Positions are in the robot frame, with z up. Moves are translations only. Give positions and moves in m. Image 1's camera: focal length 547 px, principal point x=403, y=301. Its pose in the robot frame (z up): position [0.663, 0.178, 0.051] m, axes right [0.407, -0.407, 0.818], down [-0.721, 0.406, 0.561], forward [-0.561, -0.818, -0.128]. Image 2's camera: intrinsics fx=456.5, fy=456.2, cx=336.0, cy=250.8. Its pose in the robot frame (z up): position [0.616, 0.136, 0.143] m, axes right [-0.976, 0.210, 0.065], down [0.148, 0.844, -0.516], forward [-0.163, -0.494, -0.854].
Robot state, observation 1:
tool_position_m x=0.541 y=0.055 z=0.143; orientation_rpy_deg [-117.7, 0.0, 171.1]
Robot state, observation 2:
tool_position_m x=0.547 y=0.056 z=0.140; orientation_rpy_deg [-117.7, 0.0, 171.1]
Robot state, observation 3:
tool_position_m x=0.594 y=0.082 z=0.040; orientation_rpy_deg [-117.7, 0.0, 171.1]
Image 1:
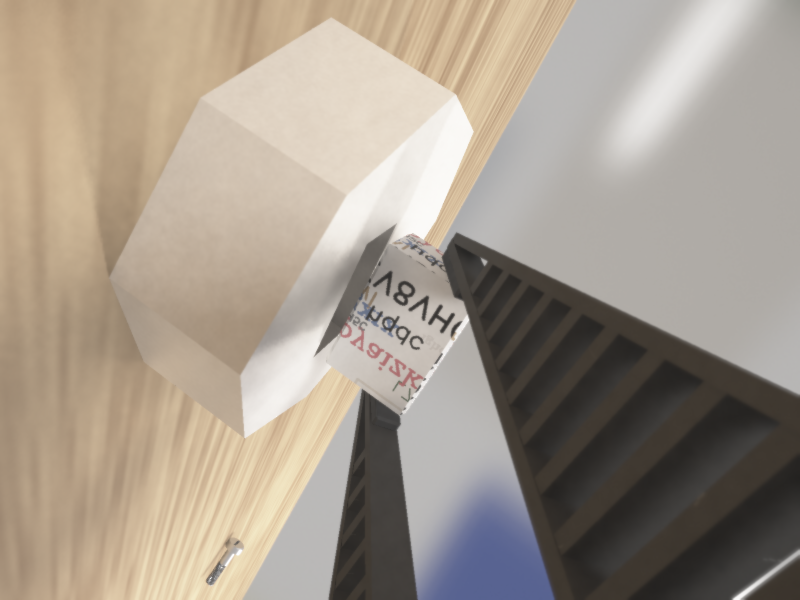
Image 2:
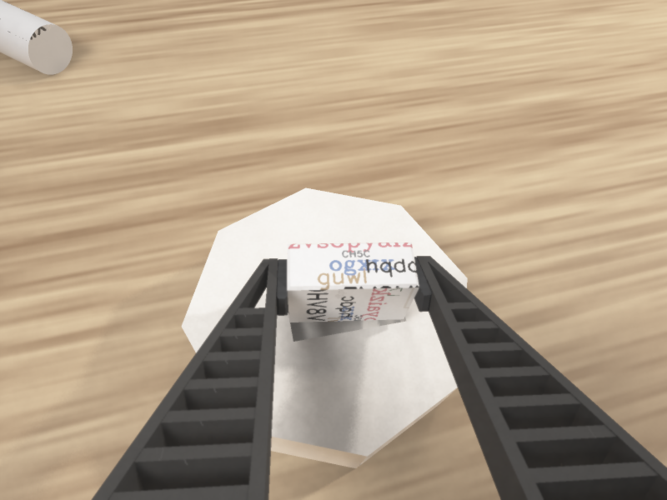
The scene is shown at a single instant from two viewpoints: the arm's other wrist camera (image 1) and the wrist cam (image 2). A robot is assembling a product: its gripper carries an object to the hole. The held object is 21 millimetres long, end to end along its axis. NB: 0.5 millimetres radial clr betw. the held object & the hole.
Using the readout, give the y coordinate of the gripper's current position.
0.082
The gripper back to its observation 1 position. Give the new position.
x=0.541 y=0.055 z=0.143
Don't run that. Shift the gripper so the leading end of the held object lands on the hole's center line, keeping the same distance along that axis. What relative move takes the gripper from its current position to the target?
x=0.000 y=0.001 z=0.000
